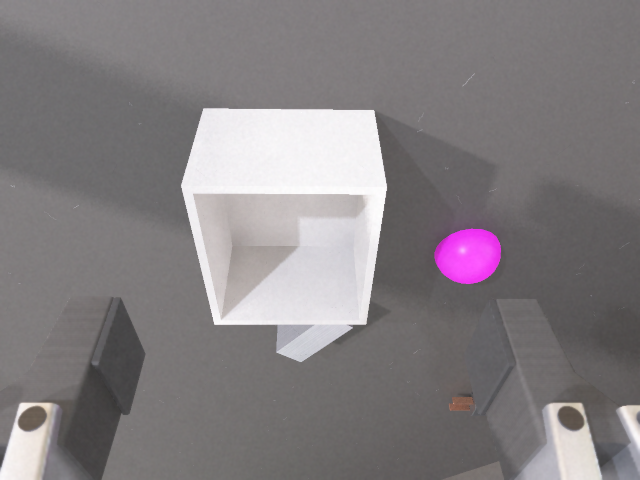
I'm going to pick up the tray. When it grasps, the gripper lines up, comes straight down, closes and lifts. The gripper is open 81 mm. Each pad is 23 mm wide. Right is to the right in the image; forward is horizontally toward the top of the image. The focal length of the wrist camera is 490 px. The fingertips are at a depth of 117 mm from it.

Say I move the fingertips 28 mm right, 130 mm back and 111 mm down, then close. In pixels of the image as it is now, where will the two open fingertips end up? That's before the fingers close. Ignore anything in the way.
(291, 291) and (428, 292)

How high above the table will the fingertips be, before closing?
35 mm

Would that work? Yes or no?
No

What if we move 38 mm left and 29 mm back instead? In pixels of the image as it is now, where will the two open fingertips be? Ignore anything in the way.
(26, 386) and (317, 387)

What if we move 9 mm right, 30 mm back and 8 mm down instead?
(201, 362) and (476, 363)

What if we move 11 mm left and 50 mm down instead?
(138, 190) and (401, 193)

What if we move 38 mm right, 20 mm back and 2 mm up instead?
(298, 373) and (601, 374)

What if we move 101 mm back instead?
(206, 476) and (415, 475)

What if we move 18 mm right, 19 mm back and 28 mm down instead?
(234, 285) and (497, 286)

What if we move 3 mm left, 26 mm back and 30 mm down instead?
(170, 293) and (423, 295)

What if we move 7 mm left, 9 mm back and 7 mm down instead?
(122, 323) and (433, 325)
